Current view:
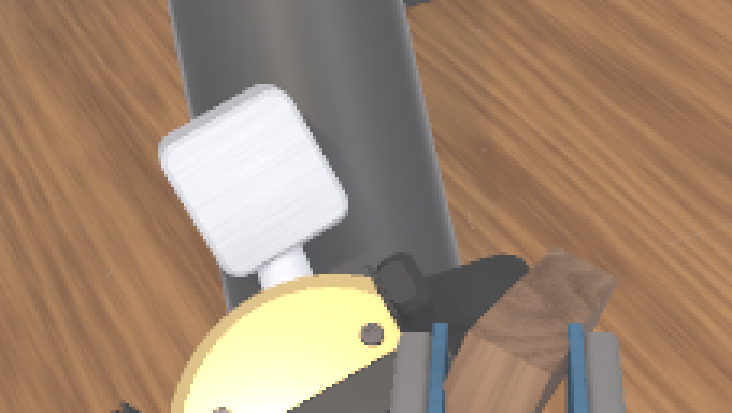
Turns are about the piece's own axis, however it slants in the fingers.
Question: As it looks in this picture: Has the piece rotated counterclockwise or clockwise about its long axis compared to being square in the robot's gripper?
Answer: clockwise
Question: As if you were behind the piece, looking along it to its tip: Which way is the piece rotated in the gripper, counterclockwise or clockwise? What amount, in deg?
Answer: clockwise, 24°
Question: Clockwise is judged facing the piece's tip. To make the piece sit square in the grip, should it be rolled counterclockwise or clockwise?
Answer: clockwise
